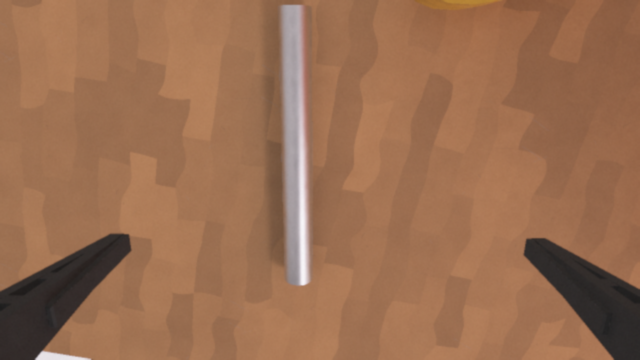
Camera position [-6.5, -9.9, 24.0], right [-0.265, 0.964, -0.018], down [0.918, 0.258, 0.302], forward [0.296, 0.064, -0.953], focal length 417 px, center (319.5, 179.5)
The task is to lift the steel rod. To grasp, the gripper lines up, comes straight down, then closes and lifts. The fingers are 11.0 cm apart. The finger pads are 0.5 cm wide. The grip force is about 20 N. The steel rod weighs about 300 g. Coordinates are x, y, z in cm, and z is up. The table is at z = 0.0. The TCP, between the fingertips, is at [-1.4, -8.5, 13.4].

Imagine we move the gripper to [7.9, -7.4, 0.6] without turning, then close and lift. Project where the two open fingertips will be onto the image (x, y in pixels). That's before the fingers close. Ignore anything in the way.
[218, 283] and [390, 285]

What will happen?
The fingers miss it, and close on air.
